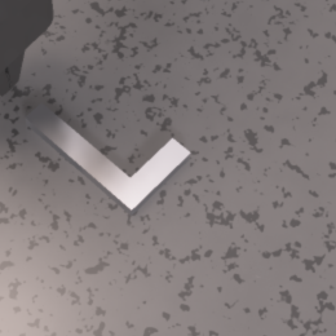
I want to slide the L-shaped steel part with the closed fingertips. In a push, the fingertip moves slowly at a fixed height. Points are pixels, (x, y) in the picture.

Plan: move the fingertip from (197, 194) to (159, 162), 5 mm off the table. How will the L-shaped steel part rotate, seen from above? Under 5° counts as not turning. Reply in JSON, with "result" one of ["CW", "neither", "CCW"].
{"result": "CCW"}
